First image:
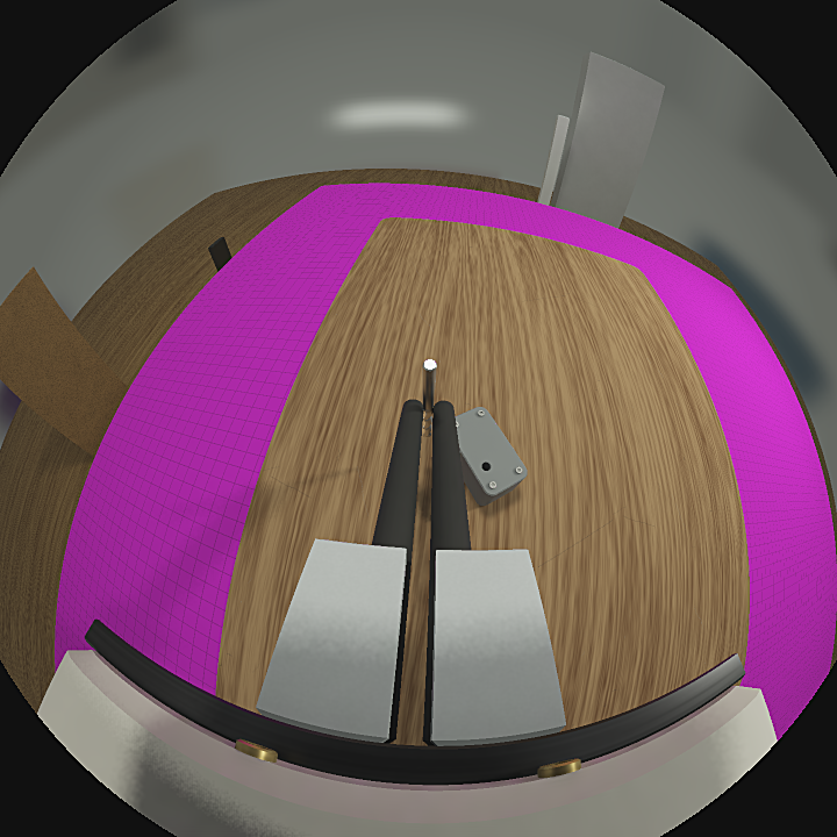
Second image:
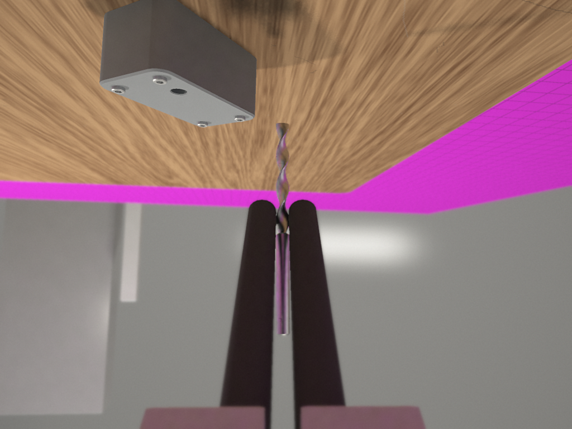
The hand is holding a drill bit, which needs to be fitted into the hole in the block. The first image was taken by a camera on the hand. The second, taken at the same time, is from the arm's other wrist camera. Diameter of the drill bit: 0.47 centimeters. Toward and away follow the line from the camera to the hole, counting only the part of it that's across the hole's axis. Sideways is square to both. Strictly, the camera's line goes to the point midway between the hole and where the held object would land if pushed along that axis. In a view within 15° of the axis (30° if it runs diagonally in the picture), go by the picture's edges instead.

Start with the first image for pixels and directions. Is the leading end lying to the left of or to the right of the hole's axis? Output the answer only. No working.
Left
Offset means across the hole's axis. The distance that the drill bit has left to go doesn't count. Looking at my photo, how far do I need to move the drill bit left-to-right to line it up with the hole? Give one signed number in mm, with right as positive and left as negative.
+36 mm
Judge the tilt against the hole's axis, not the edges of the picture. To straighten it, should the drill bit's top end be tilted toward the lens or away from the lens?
Away from the lens, 9 degrees.
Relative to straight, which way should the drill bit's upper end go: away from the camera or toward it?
Its upper end should go away from the camera.
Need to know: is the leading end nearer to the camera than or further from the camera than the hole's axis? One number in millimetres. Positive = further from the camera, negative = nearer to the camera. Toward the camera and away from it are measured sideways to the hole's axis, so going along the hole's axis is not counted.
4
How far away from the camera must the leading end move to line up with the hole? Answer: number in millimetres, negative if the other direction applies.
-4
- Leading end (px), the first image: (426, 435)
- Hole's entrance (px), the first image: (486, 466)
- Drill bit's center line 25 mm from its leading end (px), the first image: (427, 418)
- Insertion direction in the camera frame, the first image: [-0.02, 0.51, 0.86]
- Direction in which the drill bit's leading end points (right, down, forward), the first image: [0.01, 0.37, 0.93]
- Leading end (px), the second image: (282, 124)
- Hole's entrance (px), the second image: (179, 91)
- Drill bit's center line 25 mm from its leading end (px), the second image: (282, 191)
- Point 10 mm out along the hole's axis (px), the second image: (177, 122)
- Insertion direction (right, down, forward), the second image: [0.03, -0.99, 0.10]
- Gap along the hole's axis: 5 mm
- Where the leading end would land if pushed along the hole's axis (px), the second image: (282, 109)
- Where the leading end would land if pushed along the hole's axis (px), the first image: (426, 439)
